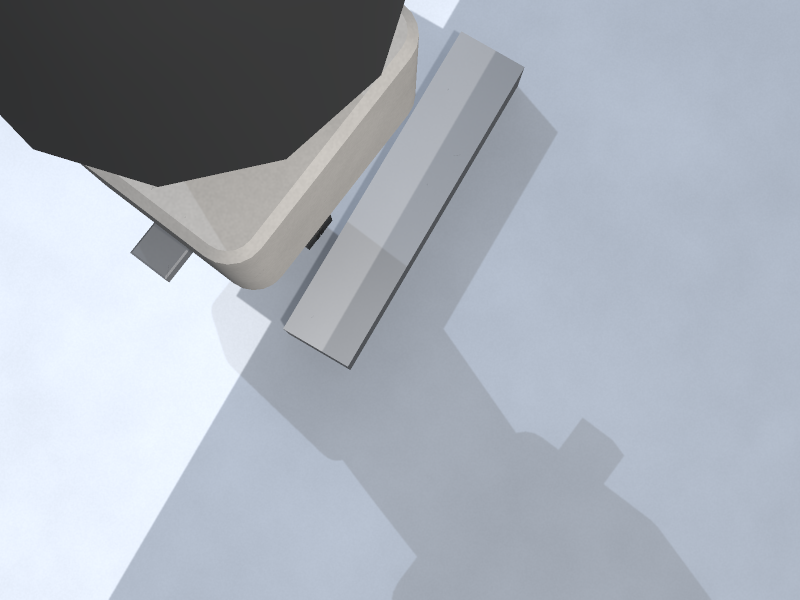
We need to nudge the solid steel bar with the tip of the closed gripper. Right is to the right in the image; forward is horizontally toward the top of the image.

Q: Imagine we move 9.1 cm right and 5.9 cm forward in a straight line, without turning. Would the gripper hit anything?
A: Yes
